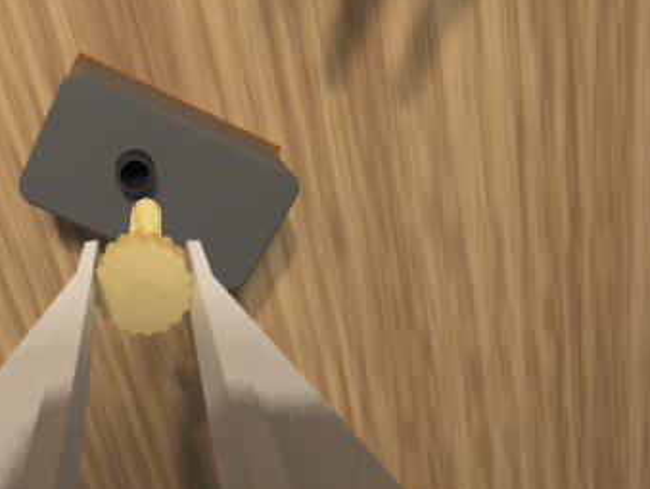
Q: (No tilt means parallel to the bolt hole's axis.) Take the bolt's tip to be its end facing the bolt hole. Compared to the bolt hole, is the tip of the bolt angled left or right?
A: Right.

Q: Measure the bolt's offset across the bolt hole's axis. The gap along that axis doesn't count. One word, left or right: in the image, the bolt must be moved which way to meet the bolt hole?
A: left

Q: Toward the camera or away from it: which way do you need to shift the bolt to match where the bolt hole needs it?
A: Toward

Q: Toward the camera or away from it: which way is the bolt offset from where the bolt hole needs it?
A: Away

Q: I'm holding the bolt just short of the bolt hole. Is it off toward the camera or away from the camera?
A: It's off away from the camera.

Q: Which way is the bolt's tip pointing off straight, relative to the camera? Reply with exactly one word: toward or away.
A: away

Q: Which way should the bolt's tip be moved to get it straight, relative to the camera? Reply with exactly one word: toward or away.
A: toward

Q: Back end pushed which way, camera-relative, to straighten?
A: Away from the camera.
